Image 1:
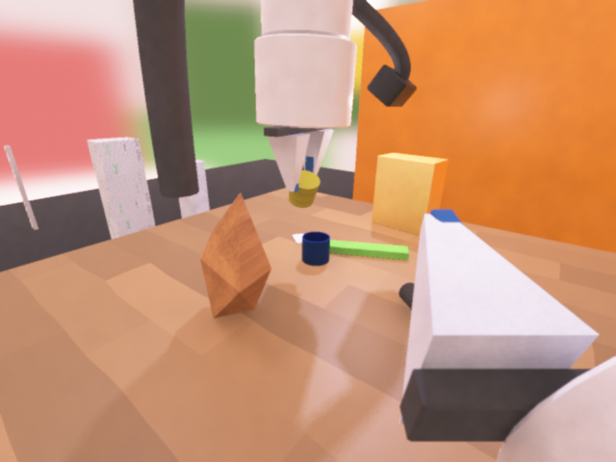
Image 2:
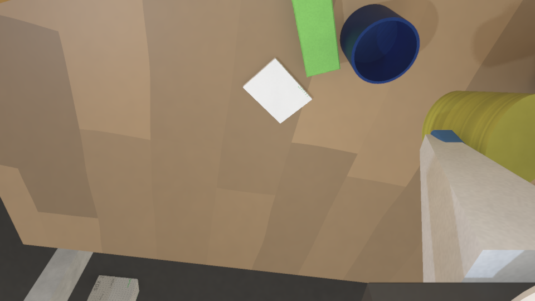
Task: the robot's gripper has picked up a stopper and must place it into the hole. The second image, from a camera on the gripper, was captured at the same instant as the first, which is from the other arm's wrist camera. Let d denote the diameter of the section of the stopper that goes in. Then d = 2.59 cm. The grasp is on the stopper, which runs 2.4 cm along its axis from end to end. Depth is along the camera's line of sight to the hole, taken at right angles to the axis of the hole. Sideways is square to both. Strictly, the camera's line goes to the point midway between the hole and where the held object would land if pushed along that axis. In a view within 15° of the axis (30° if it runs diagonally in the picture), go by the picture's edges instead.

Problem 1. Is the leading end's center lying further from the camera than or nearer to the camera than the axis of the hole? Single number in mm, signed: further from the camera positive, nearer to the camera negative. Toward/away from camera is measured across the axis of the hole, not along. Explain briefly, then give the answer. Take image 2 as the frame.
Image 2: leading end at (450, 125), hole at (385, 52)
Image 1: leading end at (300, 199), hole at (316, 236)
Let g be the gap along the axis, d the offset away from image 2's camera, and s the offset to the right in image 2
s ≈ -0.5 mm
In image 2 it looks 34.1 mm out along the axis: 0.46 g + 0.89 d = 34.1
In image 1 it looks 35.3 mm out along the axis: 0.92 g - 0.17 d - 0.36 s = 35.3
Solving: g = 41.3 mm, d = 17.0 mm
So: +17.0

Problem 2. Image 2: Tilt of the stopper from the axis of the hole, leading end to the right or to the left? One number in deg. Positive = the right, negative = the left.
-25
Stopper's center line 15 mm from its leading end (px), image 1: (303, 186)
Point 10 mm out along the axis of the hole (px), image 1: (316, 227)
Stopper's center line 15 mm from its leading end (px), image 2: (493, 136)
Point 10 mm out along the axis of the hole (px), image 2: (392, 61)
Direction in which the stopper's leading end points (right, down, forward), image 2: [-0.28, -0.29, 0.92]
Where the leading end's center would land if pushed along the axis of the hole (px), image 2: (406, 77)
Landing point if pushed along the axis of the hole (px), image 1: (300, 239)

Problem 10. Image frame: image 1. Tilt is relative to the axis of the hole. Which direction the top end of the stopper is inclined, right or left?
It is inclined to the right.
